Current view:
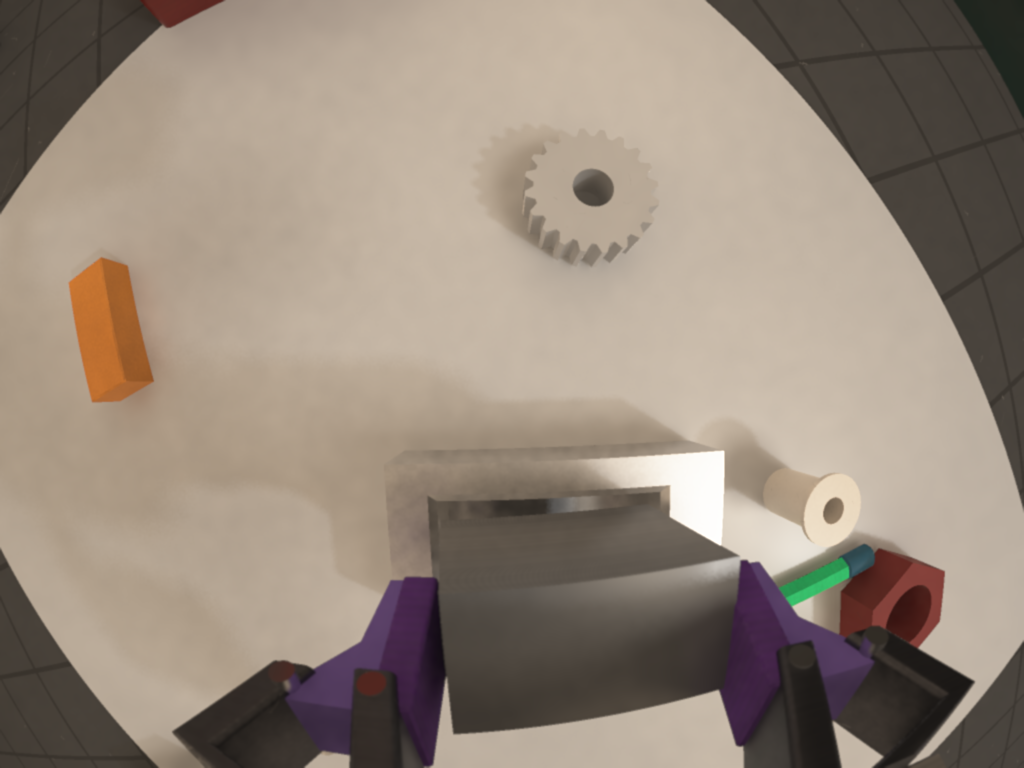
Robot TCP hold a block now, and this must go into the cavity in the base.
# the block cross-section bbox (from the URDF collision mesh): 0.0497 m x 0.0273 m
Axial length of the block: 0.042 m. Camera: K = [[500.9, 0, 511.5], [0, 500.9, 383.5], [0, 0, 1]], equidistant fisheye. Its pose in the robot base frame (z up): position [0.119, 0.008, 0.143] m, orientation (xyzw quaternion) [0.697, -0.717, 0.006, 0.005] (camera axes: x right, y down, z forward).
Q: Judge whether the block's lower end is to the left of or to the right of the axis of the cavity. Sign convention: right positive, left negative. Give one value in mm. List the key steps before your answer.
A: Leading end at (549, 568), cavity at (552, 564)
Gap along the axis ≈ 4.1 mm
Pushed straight in, it lands at (547, 562)
Its miss has a component of 4.1 px left
Scale that way ≈ 4.07 px/mm
Offset = 4.1 / 4.07 = 1.0 mm
Answer: -1.0

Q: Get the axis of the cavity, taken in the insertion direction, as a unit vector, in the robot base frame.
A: [0.00, 0.00, -1.00]

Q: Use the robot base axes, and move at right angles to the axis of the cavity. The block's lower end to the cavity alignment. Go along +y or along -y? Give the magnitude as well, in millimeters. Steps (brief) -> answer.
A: Move right ≈ 1.0 mm, along [0.22, -0.98, 0.00]
Move to the far side ≈ 0.9 mm, along [-0.98, -0.22, 0.00]
y: 1.0 × -0.98 + 0.9 × -0.22 = -1.2 mm
Answer: -y, 1.2 mm

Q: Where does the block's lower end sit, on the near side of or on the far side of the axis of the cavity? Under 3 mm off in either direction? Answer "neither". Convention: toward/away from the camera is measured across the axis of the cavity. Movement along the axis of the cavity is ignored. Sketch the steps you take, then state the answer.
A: Leading end at (549, 568), cavity at (552, 564)
Gap along the axis ≈ 4.1 mm
Pushed straight in, it lands at (547, 562)
Its miss has a component of 3.3 px to the near side
Scale that way ≈ 3.72 px/mm
Offset = 3.3 / 3.72 = 0.9 mm
Answer: neither

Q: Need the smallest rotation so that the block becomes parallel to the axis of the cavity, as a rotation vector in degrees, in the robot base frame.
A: [-7, 0, 0]

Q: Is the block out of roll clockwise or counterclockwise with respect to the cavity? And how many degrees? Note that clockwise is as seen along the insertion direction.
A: 0 deg

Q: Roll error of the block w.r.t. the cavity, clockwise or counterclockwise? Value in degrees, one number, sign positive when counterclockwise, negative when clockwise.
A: 0

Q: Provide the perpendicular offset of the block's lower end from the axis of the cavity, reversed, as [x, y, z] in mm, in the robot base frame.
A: [-0.7, -1.2, 0.0]

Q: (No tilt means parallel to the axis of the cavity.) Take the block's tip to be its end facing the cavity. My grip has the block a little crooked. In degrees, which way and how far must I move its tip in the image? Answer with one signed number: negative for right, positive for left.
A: -6°

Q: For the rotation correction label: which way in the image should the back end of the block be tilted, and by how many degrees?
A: Left, 6°

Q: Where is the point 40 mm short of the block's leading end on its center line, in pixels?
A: (597, 648)

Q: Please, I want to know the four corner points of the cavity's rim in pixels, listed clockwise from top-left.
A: (435, 503), (663, 493), (658, 613), (444, 625)

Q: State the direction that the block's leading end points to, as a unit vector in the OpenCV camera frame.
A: [-0.13, 0.01, 0.99]

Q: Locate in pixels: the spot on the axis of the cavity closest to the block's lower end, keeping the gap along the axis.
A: (554, 570)

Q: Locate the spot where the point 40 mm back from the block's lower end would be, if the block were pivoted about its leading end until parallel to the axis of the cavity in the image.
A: (570, 651)
